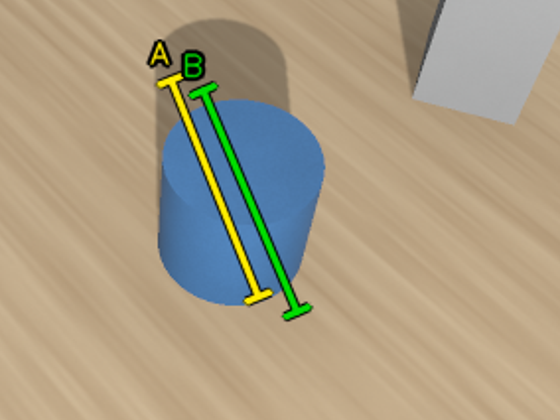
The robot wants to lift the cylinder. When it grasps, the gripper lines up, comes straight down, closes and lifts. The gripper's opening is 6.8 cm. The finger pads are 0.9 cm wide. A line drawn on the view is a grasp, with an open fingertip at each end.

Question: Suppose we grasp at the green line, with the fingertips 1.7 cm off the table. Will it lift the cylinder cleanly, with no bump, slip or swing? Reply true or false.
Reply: true
